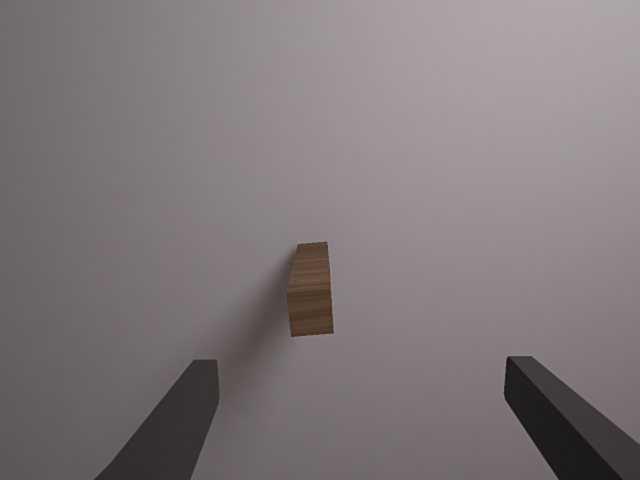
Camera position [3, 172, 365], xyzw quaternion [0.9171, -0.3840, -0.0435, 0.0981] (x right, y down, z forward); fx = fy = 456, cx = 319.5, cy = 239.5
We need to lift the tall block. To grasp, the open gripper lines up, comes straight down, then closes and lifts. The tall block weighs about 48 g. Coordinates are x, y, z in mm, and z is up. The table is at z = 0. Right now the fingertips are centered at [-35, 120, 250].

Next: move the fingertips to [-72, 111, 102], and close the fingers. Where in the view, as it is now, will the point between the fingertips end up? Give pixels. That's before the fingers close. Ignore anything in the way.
[306, 303]

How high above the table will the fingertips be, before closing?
102 mm

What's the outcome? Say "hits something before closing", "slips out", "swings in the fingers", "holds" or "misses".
holds

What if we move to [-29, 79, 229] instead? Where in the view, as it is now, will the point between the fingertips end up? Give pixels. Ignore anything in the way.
[454, 411]

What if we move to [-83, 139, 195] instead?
[232, 356]
